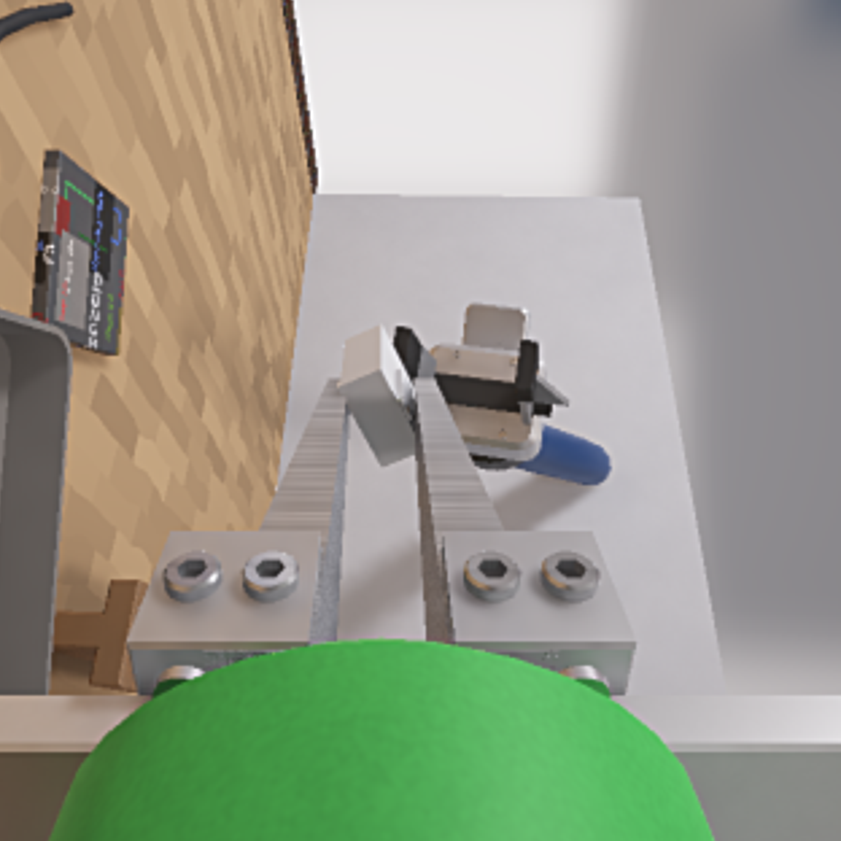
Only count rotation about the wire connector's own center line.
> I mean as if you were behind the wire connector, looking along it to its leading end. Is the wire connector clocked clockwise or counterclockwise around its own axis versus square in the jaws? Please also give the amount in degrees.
counterclockwise, 25°
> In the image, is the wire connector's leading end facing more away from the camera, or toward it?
away
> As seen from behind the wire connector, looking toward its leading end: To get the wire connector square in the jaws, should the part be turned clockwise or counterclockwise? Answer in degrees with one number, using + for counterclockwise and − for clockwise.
-25
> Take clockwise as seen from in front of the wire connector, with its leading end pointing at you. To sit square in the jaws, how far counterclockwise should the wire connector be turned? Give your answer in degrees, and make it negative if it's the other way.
25
